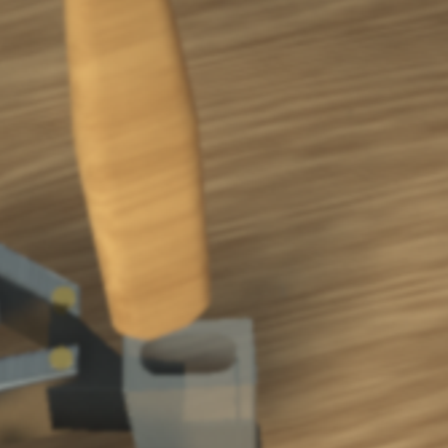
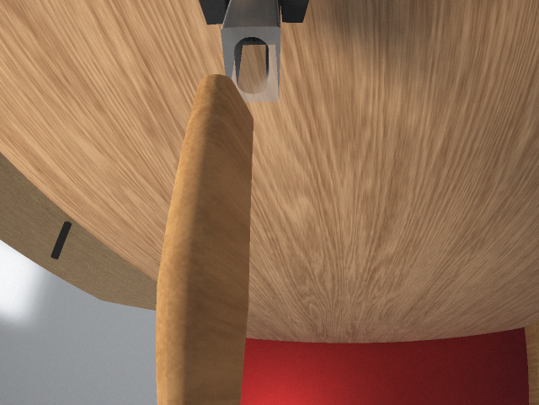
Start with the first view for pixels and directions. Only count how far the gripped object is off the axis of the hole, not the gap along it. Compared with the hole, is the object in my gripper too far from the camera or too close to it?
It's too close to the camera.

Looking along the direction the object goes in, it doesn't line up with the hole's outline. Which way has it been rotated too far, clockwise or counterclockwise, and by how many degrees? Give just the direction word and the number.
counterclockwise 21

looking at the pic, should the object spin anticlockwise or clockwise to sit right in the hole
clockwise

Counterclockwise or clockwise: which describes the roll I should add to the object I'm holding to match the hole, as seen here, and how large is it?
Clockwise, 21°.

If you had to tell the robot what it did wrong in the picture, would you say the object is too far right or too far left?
I'd say it's too far left.

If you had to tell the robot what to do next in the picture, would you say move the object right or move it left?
I'd say move it right.

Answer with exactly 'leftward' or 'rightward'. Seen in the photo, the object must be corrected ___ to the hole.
rightward
